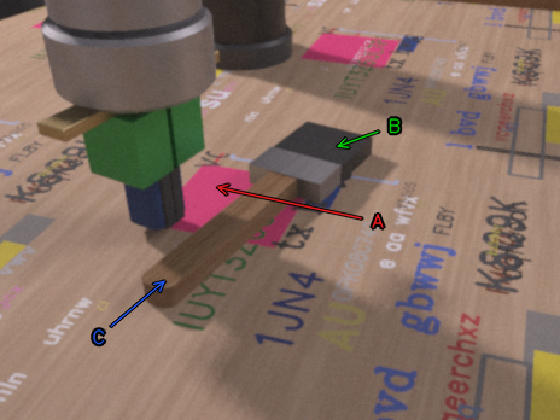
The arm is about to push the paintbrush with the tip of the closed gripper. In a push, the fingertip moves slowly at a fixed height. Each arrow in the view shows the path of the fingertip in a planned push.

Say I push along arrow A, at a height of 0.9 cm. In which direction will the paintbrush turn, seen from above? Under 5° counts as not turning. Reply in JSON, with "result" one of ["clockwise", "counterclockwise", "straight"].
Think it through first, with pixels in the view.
The push goes from (361, 218) to (218, 187).
In the view, it goes mostly left.
The center of mass is at (281, 185).
The push's line passes below the center of mass.
Pushing left, below the center of mass, turns it clockwise.
Answer: {"result": "clockwise"}
